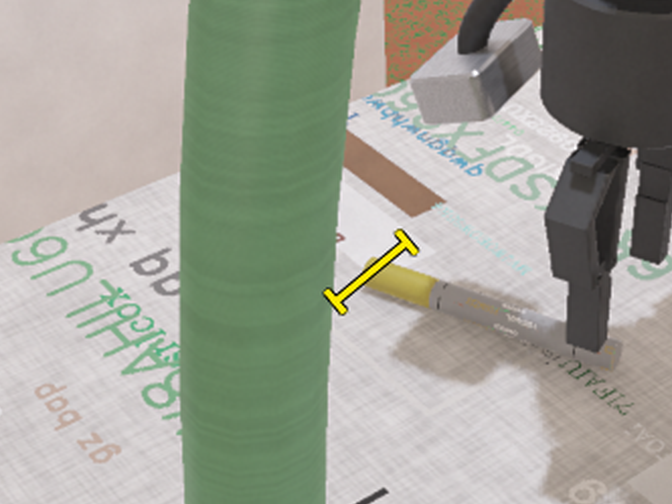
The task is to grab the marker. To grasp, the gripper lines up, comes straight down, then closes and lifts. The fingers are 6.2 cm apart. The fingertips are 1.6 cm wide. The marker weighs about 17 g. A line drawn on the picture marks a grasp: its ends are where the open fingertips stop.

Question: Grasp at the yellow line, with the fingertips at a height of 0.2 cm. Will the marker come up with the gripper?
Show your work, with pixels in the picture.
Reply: Open fingertips: (335, 301) and (406, 242)
Way in: clear.
The fingers overlap it by 1.4 cm from their tips.
Width at the pads: 1.6 cm
Once gripped, the pads press on it head-on.
Weight: about 17 g
Center of mass: (487, 312), 6.8 cm horizontally from the middle of where it's gripped
The pads can hold that.
Answer: Yes
